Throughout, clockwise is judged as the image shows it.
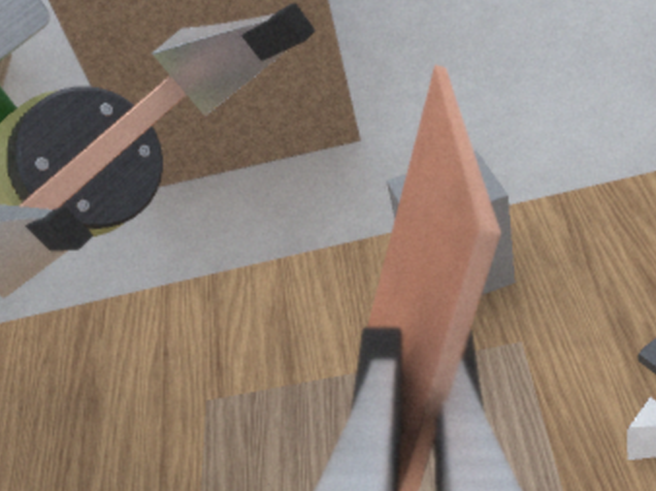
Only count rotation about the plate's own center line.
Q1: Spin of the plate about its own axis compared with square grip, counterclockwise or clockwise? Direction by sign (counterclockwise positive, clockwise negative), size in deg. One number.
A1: -14
